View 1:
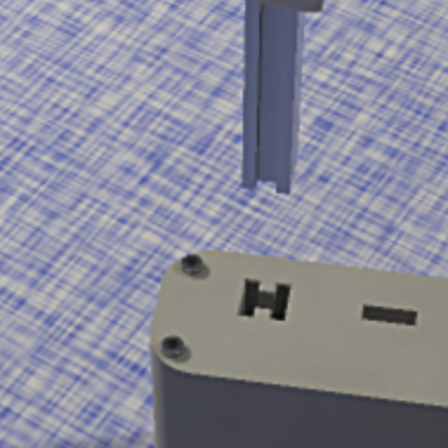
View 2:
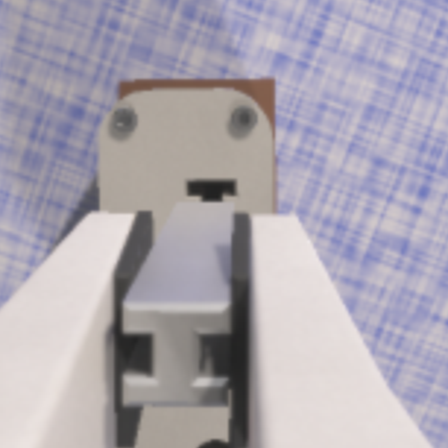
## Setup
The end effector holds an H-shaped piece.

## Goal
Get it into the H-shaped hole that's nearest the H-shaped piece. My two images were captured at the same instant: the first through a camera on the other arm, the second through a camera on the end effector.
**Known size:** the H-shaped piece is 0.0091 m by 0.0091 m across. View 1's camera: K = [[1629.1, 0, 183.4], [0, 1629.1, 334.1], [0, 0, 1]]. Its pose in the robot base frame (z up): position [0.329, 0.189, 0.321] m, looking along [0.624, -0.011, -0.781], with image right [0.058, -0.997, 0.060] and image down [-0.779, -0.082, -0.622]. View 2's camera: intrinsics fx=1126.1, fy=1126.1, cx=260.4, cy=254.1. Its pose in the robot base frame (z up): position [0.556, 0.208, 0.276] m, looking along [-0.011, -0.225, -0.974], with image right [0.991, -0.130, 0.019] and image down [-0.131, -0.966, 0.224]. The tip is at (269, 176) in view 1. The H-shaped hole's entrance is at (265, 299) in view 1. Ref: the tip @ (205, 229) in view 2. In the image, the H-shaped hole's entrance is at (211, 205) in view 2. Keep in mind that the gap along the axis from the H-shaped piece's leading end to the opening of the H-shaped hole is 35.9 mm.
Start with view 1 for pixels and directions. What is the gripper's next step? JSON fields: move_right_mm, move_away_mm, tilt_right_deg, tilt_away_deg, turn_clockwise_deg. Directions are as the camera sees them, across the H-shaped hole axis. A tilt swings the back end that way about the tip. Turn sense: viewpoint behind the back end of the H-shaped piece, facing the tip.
{"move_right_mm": 0.0, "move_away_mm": 0.0, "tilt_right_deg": 0, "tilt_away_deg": 0, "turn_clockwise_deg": -2}
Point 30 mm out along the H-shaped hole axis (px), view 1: (268, 198)
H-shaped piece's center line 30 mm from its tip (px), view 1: (273, 55)
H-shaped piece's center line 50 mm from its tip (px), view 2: (192, 283)
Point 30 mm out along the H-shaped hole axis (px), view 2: (206, 224)
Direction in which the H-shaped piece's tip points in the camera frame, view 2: [-0.02, -0.15, 0.99]
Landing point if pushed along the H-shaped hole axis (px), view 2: (211, 205)
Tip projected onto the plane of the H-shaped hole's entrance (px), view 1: (265, 299)
